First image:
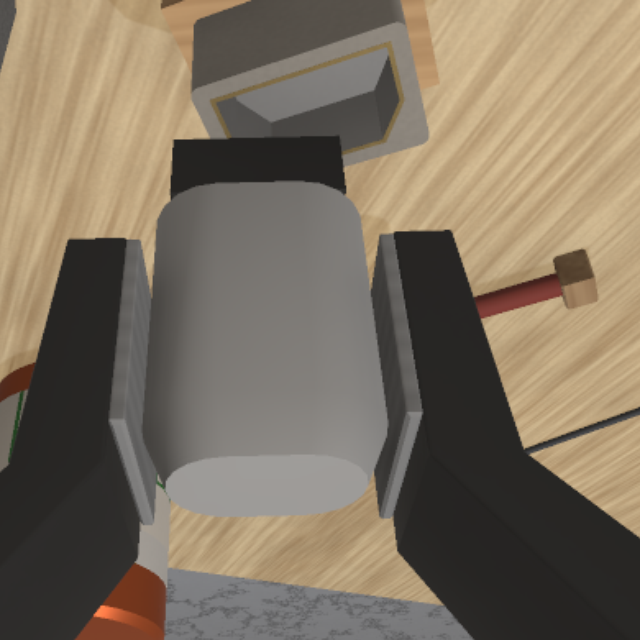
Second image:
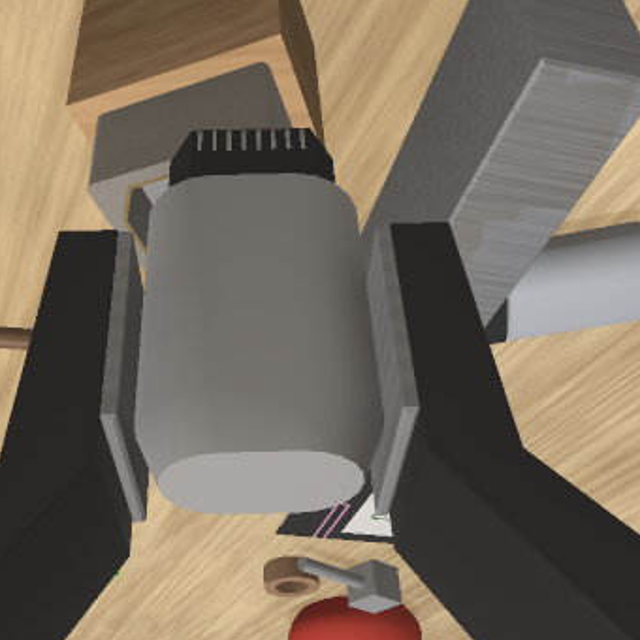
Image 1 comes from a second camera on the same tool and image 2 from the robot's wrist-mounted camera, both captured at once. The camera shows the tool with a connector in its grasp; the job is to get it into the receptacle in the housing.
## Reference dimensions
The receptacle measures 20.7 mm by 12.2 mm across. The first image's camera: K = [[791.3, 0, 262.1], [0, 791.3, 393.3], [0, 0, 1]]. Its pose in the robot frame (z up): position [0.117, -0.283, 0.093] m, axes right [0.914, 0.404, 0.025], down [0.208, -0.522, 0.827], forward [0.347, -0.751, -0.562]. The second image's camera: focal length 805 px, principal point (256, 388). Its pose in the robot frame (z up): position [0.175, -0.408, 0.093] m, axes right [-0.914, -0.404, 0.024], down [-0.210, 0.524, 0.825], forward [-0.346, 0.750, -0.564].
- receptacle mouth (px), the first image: (313, 117)
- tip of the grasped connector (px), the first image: (257, 174)
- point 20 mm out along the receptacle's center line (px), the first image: (324, 234)
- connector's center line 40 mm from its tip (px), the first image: (265, 441)
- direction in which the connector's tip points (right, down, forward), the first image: [-0.02, -0.83, 0.56]
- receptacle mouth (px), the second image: (200, 206)
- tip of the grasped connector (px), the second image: (251, 166)
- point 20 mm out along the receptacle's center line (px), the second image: (197, 322)
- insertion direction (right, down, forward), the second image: [-0.02, -0.83, 0.56]
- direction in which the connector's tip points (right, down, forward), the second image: [-0.02, -0.83, 0.56]
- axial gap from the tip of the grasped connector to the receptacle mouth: 1.1 mm
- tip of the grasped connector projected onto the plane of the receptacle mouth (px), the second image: (251, 160)
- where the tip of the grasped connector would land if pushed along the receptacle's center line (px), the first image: (256, 168)

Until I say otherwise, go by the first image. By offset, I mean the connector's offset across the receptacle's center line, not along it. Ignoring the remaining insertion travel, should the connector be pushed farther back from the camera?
No.

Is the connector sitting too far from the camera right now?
Yes

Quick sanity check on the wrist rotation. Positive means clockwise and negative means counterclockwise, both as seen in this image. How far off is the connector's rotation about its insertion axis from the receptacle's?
19°

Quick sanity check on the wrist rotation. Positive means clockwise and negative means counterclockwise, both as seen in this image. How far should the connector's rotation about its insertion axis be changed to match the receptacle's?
-19°

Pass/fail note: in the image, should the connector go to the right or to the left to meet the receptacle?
To the right
